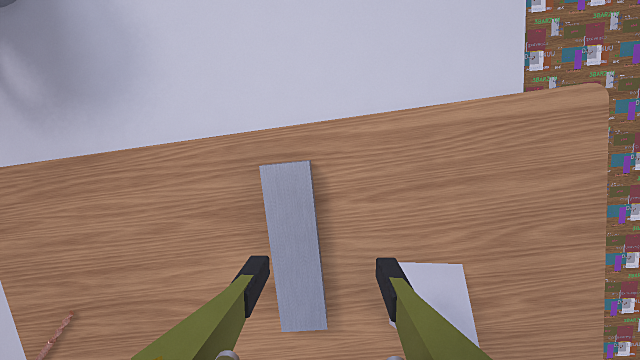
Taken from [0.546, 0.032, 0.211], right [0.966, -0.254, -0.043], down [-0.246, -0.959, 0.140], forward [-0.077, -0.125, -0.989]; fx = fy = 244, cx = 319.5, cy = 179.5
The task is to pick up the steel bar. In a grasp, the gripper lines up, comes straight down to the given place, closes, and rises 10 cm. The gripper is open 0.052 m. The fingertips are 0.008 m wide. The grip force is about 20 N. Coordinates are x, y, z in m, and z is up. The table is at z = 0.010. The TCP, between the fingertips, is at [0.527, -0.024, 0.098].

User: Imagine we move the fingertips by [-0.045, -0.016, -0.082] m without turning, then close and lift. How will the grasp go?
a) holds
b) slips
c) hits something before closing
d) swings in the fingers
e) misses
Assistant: c

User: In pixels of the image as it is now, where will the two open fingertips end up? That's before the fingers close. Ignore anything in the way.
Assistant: [247, 247] and [309, 248]

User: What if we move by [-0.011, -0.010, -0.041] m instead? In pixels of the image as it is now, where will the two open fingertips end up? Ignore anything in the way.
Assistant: [273, 252] and [351, 253]

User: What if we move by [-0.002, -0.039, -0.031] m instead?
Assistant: [296, 298] and [377, 299]

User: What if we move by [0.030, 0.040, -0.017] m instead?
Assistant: [310, 169] and [408, 169]

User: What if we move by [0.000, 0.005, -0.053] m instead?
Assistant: [286, 222] and [360, 223]
